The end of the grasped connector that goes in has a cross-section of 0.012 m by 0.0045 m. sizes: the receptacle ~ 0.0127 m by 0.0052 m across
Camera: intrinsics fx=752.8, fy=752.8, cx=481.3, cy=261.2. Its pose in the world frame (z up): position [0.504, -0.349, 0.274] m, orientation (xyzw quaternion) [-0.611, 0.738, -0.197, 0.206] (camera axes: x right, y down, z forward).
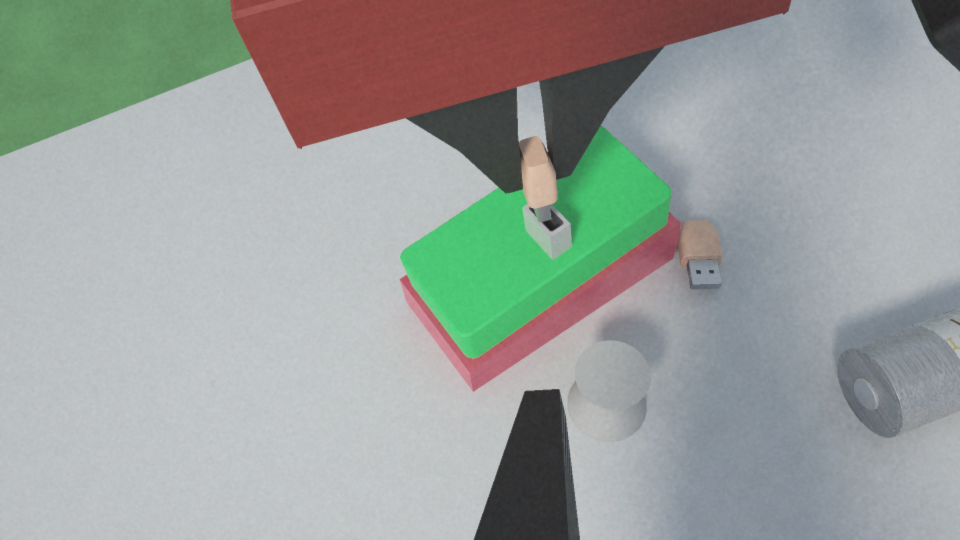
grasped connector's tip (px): [540, 207]
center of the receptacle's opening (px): [546, 215]
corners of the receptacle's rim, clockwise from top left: [529, 208], [541, 200], [563, 223], [551, 231]
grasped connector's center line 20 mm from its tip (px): [535, 172]
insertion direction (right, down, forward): [0.14, 0.50, 0.86]
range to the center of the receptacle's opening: 26.7 cm
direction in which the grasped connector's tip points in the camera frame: [0.14, 0.50, 0.86]
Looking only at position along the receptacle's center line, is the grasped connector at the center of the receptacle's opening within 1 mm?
no
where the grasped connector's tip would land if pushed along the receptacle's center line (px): [541, 219]
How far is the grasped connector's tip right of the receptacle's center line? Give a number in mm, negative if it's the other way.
-2
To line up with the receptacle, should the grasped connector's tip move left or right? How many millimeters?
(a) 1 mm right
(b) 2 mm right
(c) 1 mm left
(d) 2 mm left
b
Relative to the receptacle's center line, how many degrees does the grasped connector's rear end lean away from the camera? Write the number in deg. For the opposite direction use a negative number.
0
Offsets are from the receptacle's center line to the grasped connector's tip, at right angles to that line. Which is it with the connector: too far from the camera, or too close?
Too close to the camera, 1 mm.
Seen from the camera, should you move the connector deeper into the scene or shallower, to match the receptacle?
Deeper
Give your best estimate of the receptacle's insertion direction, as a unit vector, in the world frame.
[0.04, -0.08, -1.00]
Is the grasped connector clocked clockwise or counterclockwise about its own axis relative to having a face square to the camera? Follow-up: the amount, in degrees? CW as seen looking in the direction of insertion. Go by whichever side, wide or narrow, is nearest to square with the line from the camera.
11° counterclockwise
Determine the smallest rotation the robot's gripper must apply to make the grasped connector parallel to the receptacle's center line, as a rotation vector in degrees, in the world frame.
[0, 0, 0]
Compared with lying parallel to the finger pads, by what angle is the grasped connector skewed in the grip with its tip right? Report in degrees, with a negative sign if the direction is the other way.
+1
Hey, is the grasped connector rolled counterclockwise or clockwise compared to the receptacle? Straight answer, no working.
clockwise
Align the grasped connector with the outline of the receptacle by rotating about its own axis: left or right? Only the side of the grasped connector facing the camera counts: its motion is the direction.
right
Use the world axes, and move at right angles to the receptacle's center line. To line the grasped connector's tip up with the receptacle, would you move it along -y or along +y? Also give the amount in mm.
2 mm -y
